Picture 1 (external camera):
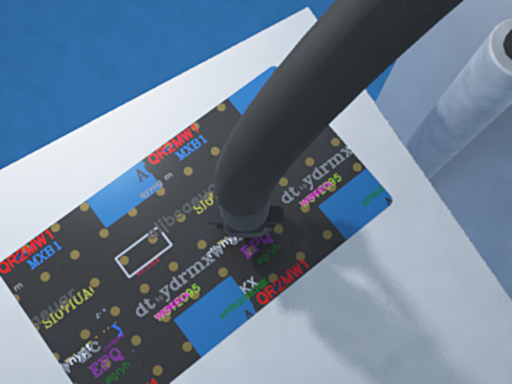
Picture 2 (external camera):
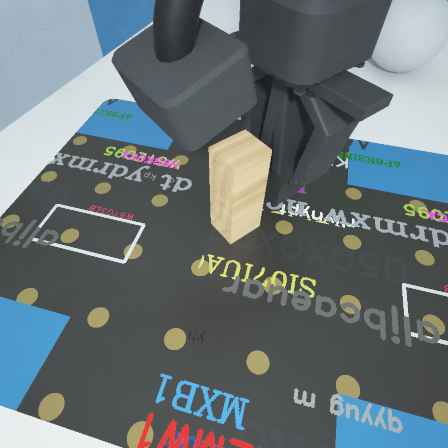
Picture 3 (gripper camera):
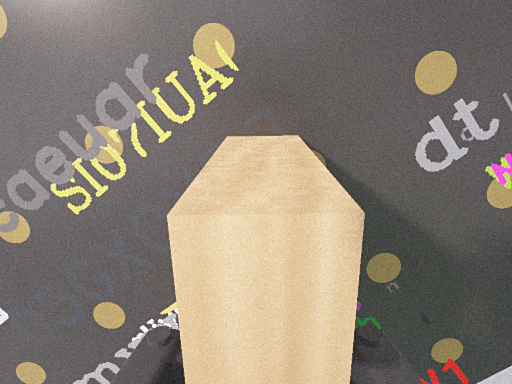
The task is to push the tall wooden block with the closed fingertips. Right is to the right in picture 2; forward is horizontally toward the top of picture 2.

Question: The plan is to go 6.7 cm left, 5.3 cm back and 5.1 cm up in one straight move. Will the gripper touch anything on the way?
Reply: Yes
